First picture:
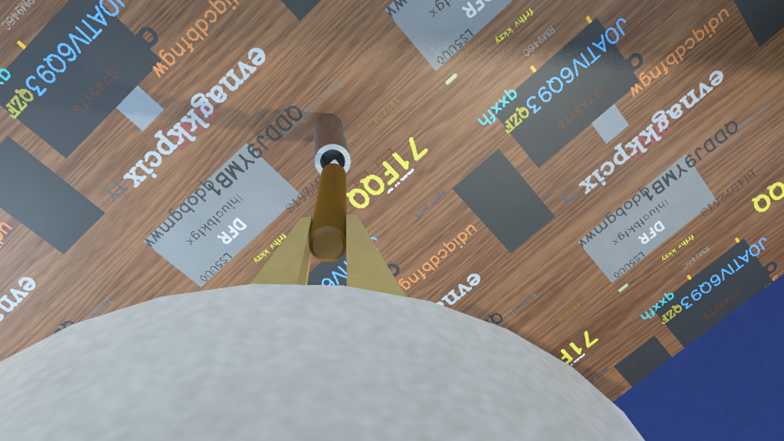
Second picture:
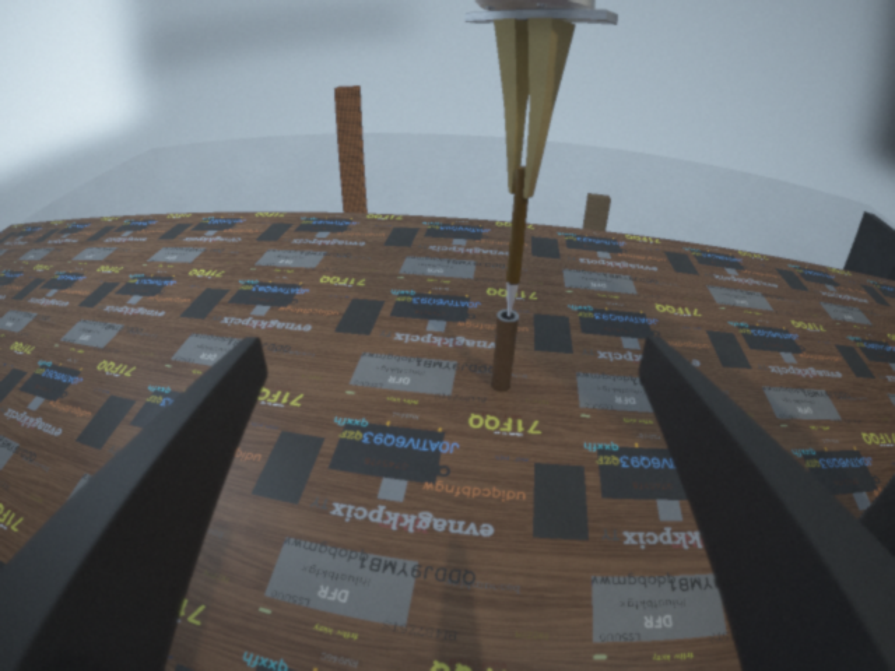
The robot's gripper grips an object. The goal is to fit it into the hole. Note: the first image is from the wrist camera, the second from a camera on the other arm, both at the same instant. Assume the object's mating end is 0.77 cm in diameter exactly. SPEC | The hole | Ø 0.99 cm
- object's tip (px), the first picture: (334, 161)
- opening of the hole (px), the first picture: (332, 161)
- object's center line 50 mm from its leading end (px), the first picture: (332, 194)
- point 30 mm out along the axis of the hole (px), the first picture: (335, 185)
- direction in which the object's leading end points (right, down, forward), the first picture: [-0.08, -0.30, 0.95]
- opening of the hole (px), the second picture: (508, 315)
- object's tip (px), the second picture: (509, 315)
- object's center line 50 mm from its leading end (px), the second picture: (516, 242)
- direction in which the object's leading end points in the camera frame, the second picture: [-0.04, 0.86, 0.52]
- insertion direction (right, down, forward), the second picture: [-0.02, 0.81, 0.59]
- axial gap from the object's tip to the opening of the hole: 0.2 mm
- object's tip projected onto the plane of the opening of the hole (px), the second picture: (509, 315)
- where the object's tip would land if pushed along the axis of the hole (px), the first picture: (334, 161)

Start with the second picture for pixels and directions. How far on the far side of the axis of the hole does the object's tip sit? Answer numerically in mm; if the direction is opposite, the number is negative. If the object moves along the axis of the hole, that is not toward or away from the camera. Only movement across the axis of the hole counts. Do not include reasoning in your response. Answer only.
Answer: -0.5

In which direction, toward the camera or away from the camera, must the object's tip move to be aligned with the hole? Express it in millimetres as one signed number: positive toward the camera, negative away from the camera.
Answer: -0.5

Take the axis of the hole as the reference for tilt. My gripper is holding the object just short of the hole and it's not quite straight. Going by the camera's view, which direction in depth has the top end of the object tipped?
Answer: Away from the camera

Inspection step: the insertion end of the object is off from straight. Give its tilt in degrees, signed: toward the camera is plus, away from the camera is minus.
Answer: 5.3°

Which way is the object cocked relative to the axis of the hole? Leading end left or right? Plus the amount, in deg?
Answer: left, 0.5 deg

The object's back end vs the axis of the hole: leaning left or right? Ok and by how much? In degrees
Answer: right, 0.5 deg
